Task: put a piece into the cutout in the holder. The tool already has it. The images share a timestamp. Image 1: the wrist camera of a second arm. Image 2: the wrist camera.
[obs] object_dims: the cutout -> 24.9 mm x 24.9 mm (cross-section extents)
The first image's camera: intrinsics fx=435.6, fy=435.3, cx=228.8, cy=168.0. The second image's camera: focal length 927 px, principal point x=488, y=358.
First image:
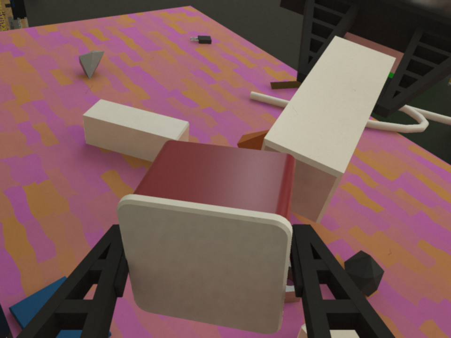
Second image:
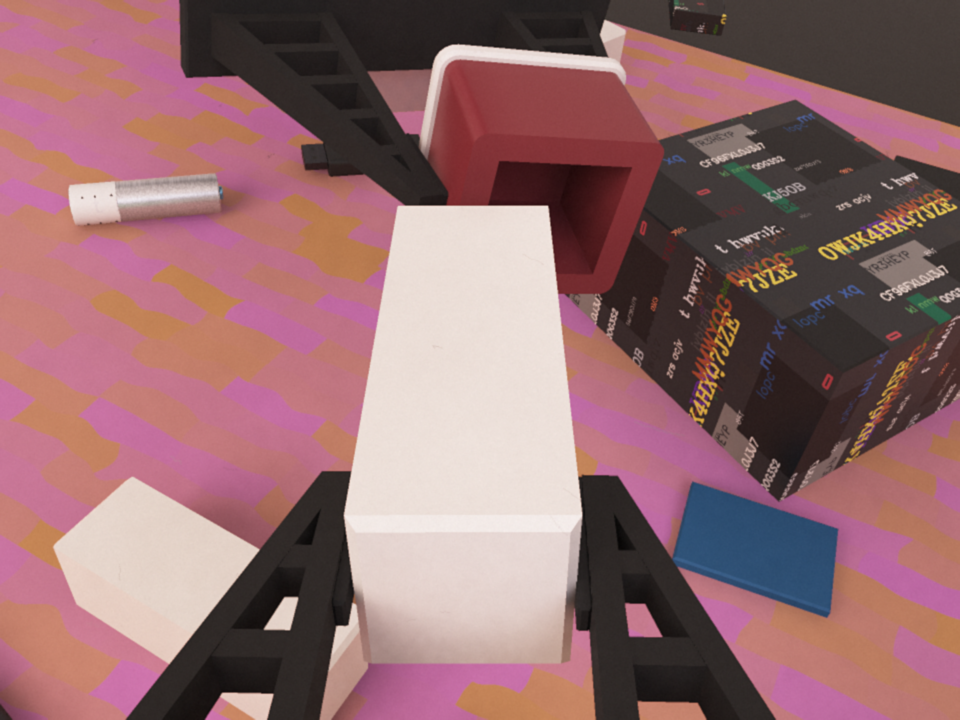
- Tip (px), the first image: x=291, y=185
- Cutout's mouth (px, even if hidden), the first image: x=228, y=199
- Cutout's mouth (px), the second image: x=549, y=221
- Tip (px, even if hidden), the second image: x=473, y=267
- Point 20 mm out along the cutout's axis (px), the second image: x=581, y=295
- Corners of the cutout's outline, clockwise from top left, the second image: x=499, y=160, x=632, y=167, x=592, y=274, x=470, y=273
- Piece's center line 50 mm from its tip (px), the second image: x=468, y=470
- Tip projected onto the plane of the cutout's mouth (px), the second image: x=459, y=224
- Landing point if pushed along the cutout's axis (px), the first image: x=287, y=210

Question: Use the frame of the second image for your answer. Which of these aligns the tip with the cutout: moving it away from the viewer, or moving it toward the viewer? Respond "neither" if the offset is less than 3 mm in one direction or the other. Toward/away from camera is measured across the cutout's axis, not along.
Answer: Away

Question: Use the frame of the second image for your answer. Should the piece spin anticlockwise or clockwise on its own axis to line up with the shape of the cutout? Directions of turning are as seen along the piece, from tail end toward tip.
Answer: Clockwise

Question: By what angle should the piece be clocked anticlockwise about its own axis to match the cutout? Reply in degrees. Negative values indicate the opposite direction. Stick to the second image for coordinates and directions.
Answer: -11

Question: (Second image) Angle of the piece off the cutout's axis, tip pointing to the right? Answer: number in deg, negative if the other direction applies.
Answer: 9

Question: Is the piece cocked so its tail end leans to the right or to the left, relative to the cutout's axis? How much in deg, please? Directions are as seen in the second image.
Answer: Left, 9 degrees

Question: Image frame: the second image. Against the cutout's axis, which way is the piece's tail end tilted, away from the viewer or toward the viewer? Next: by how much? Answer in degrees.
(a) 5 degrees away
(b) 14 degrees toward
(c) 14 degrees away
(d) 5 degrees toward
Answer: b

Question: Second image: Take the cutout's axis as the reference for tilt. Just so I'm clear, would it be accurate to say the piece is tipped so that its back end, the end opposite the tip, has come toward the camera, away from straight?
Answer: Yes

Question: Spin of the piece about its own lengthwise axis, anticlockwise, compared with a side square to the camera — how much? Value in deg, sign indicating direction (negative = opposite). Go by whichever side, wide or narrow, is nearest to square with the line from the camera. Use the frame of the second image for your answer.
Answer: 2
